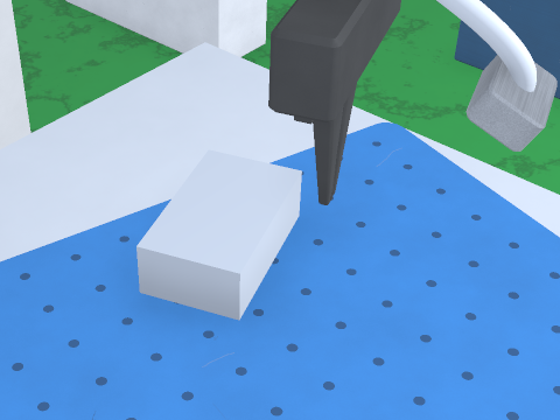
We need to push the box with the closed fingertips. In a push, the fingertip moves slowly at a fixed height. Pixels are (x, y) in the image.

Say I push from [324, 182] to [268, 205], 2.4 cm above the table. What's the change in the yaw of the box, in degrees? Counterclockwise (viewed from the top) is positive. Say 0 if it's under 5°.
10
